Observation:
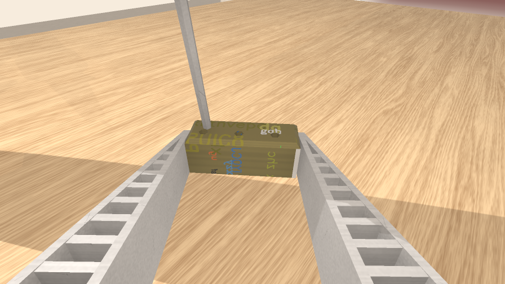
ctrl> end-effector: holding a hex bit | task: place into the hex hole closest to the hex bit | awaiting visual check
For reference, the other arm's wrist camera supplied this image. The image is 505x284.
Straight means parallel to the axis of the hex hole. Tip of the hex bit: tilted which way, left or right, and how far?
4° to the right

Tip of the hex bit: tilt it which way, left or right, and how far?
4° to the left

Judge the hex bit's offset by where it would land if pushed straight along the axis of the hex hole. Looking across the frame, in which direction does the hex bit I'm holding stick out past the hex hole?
To the right.

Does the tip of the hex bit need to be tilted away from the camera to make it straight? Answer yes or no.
no

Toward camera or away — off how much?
3 mm away from the camera.
